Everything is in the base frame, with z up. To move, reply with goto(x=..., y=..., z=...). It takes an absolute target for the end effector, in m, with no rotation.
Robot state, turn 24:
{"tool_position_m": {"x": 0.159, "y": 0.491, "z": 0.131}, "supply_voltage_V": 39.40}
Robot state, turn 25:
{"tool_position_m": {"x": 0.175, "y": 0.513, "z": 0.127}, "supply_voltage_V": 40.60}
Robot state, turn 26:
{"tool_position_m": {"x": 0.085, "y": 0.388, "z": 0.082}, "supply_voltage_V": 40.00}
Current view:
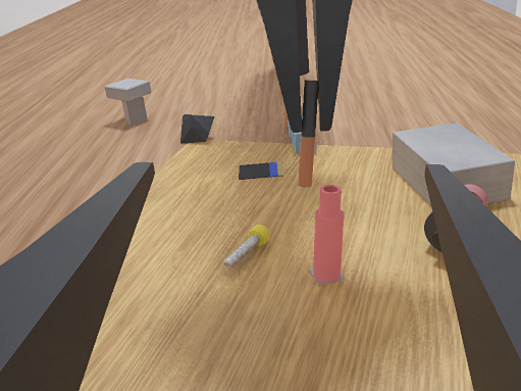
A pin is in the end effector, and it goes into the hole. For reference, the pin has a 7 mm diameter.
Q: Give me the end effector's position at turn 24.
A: {"x": 0.159, "y": 0.491, "z": 0.131}

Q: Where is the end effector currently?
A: {"x": 0.085, "y": 0.388, "z": 0.082}
